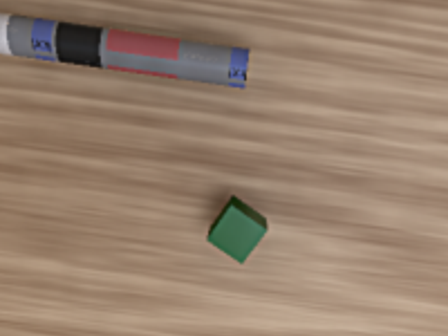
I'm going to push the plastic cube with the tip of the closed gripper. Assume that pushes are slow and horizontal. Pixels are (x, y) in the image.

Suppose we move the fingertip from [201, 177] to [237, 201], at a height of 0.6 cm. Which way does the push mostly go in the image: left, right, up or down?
right

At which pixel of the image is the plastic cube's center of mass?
[237, 229]

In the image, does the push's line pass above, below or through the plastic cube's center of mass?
Above it

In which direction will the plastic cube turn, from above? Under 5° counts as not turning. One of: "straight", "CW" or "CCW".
CW
